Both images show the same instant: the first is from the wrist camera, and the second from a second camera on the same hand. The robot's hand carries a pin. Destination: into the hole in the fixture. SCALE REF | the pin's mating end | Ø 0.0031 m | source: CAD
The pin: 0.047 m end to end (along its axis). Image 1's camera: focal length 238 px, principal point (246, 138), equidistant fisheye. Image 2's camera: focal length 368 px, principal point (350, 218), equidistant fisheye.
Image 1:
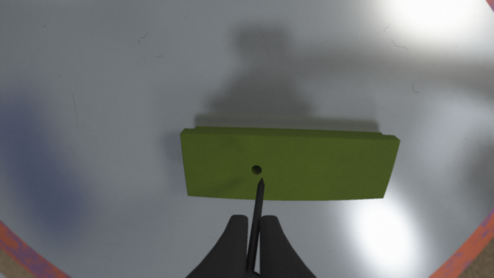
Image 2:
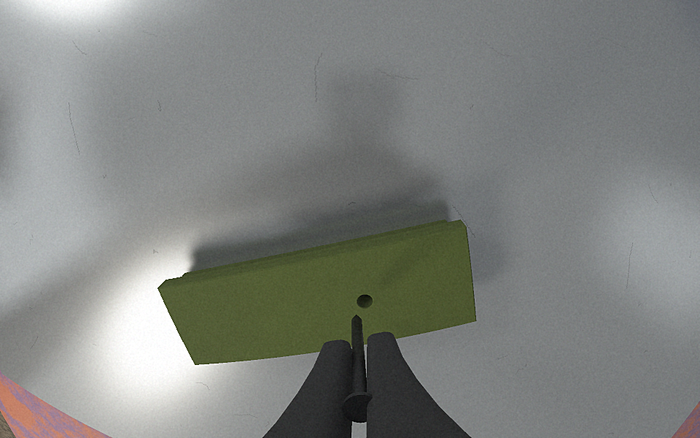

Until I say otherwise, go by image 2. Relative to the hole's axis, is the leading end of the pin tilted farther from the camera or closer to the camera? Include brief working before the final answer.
If it were straight, the pin would be seen about 33° from end-on
It's seen about 22° from end-on
Its tail end leans 33 - 22 = 11° closer to the camera, so its leading end points farther from the camera
So: Farther
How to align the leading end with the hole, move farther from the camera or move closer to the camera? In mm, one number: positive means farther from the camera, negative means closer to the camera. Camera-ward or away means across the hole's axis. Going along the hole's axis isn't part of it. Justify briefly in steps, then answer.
Image 2: leading end at (356, 315), hole at (365, 301)
Image 1: leading end at (262, 177), hole at (256, 170)
Let g be the gap along the axis, d the offset away from image 2's camera, and s the offset to the right in image 2
s ≈ -2.6 mm
In image 2 it looks 4.2 mm out along the axis: 0.51 g + 0.86 d + 0.02 s = 4.2
In image 1 it looks 3.3 mm out along the axis: 0.5 g - 0.85 d - 0.18 s = 3.3
Solving: g = 7.0 mm, d = 0.8 mm
So: -0.8
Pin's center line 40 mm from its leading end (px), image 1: (251, 257)
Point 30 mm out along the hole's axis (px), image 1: (254, 211)
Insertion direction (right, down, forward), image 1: [0.06, -0.38, 0.92]
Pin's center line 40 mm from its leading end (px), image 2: (359, 388)
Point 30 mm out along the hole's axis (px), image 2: (365, 362)
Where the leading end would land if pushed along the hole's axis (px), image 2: (356, 303)
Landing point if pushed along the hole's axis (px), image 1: (262, 170)
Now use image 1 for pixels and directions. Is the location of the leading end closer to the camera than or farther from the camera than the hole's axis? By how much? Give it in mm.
Closer, 0.2 mm
